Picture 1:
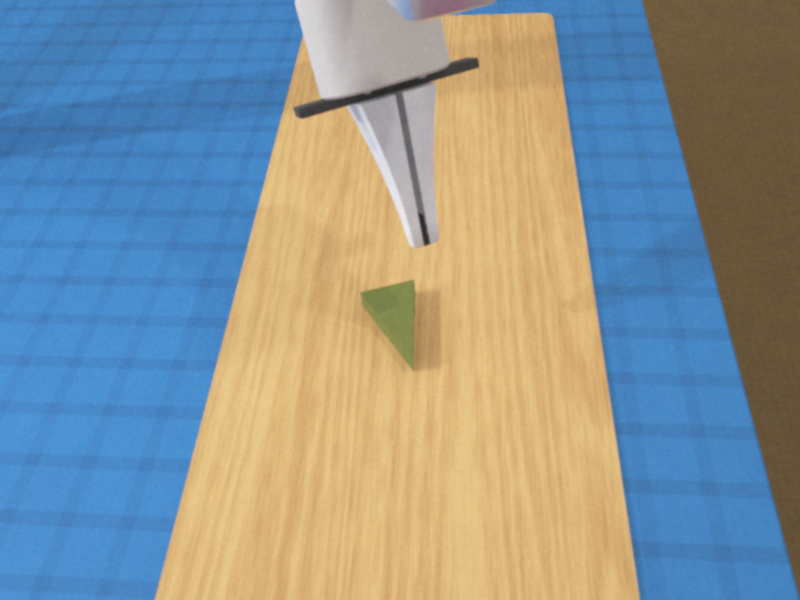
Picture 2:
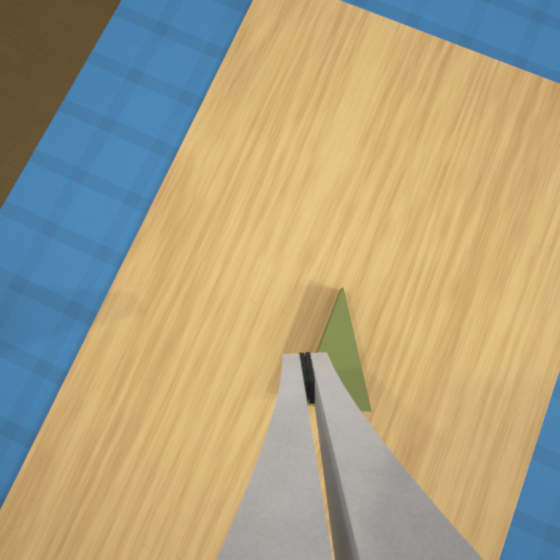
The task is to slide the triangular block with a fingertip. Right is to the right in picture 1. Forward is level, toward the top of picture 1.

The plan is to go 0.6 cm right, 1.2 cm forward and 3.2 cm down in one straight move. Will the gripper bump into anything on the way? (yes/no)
no
